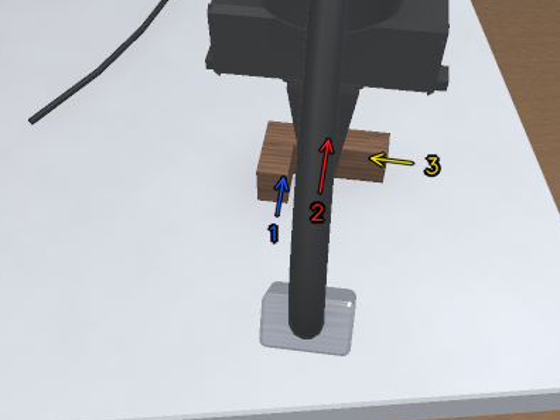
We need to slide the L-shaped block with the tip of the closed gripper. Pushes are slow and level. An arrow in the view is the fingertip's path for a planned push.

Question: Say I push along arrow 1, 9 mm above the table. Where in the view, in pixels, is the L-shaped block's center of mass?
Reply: [313, 157]

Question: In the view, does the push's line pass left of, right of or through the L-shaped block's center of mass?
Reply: Left of it

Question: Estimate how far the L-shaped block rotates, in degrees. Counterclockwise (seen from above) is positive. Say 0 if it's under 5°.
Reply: -11
